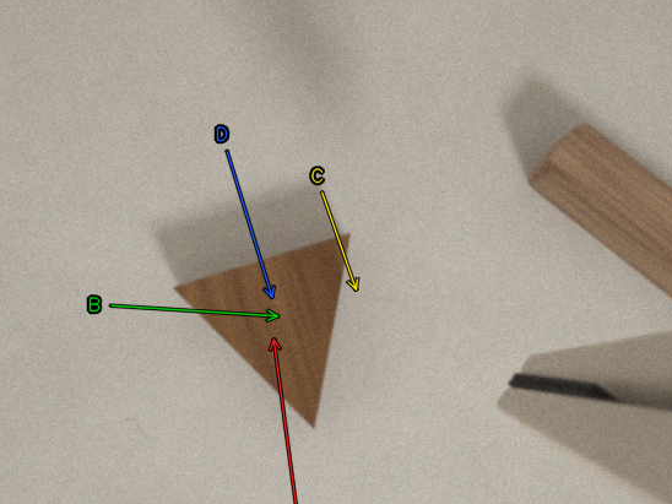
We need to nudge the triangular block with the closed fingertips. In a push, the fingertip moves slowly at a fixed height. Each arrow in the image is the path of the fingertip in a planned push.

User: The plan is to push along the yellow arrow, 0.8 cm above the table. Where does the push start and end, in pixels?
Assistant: From (322, 192) to (356, 289)

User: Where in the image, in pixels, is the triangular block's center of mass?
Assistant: (279, 316)

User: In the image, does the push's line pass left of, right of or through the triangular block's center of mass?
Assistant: Right of it

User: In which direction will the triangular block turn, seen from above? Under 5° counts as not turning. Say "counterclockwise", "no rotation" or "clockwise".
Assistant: clockwise
